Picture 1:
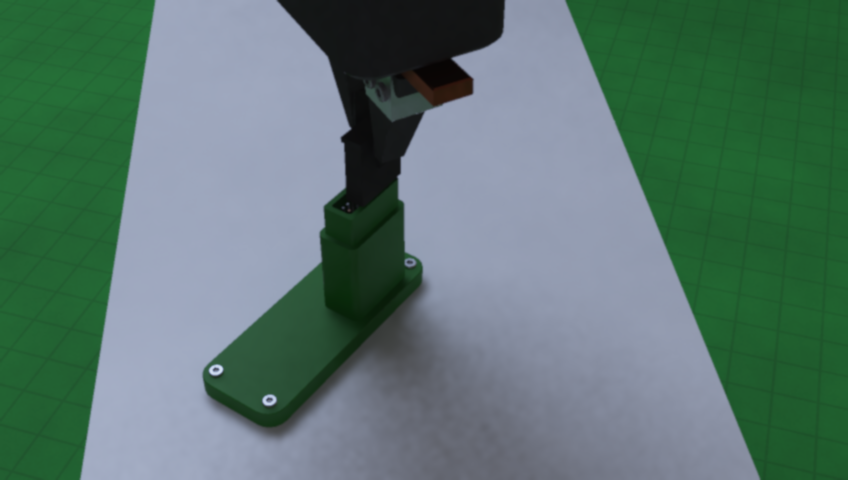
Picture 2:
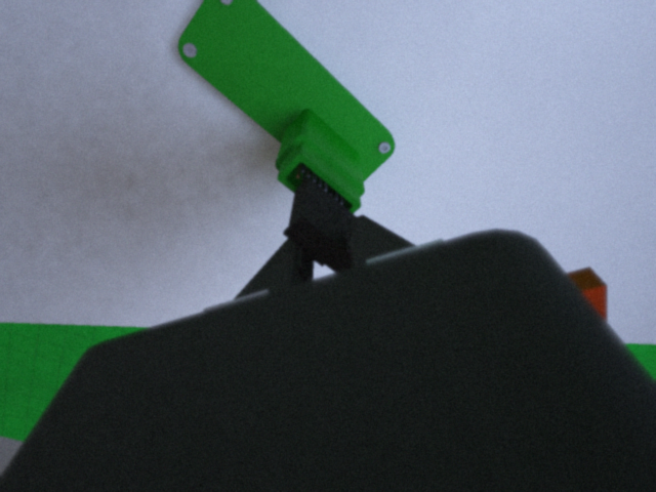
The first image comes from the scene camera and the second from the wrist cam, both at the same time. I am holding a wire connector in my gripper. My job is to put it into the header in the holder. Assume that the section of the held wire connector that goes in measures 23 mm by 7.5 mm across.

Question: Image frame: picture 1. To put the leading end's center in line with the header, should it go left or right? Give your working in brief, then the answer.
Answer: Leading end at [374, 186], header at [361, 192]
Gap along the axis ≈ 0.2 mm
Pushed straight in, it lands at [374, 187]
Its miss has a component of 12.8 px right
Scale that way ≈ 2.9 px/mm
Offset = 12.8 / 2.9 = 4.4 mm
Answer: left

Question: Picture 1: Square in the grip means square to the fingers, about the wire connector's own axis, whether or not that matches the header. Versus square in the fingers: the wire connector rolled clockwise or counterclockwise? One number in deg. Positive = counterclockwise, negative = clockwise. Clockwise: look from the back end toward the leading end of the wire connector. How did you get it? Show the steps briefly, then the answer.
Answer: Across its leading end, its midline runs from [365, 182] to [382, 190]
Square in the fingers, that would run from [369, 180] to [379, 192]
So it's rolled about 27° counterclockwise
Answer: +27

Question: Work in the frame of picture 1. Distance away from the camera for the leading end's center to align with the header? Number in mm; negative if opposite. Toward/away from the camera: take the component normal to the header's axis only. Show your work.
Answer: Picture 1: leading end at [374, 186], header at [361, 192]
Picture 2: leading end at [327, 205], header at [320, 192]
Let g be the gap along the axis, d the offset away from picture 1's camera, and s the offset to the right in picture 1
s ≈ 4.4 mm
In picture 1 it looks 1.8 mm out along the axis: 0.78 g + 0.63 d = 1.8
In picture 2 it looks 2.6 mm across the axis (right is positive): 1.0 d - 0.03 s = 2.6
Solving: g = 0.1 mm, d = 2.7 mm
Answer: -2.7

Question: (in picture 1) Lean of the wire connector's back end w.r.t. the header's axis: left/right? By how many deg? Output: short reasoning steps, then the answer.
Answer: Leading end at [374, 186]
10 mm back along its center line: [373, 163]
If it were straight, that would be at [373, 163]
The difference has a component of 0.3 px right
At about 2.94 px/mm, that's 0.3 / 2.94 = 0.1 mm
Its back end leans asin(0.1 / 10) = 1° that way, so its leading end points left
Answer: right, 1°

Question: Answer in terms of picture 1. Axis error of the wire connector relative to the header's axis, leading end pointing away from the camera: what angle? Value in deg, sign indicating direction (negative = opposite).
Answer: 0
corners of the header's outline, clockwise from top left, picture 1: [330, 206], [372, 170], [391, 178], [350, 215]
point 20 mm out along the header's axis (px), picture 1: [359, 145]
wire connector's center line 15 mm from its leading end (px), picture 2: [326, 228]
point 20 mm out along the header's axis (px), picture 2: [318, 222]
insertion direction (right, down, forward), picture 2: [0.00, -0.53, 0.85]
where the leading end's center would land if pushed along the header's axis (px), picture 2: [327, 204]

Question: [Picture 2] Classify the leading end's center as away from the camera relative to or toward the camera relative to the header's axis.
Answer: away

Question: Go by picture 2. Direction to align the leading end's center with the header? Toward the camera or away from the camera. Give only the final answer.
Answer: toward
